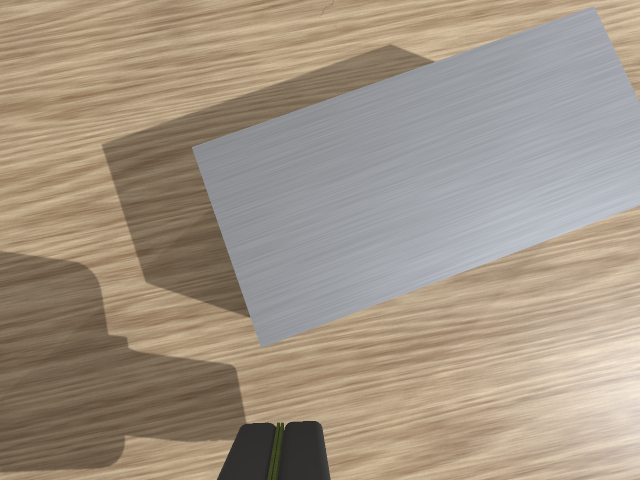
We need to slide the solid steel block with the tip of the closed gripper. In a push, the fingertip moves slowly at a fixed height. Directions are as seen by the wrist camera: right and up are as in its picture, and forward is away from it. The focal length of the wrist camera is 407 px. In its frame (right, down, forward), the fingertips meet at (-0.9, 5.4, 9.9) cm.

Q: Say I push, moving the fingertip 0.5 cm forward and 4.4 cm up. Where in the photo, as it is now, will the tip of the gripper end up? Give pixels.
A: (283, 279)

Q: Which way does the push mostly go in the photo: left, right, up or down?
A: up

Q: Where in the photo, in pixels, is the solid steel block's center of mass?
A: (413, 190)

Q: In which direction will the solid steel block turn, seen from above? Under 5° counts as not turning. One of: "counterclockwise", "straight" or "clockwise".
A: clockwise

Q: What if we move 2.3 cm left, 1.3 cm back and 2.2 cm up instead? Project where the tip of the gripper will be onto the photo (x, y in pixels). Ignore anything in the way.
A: (168, 392)

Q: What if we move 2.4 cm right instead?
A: (380, 463)
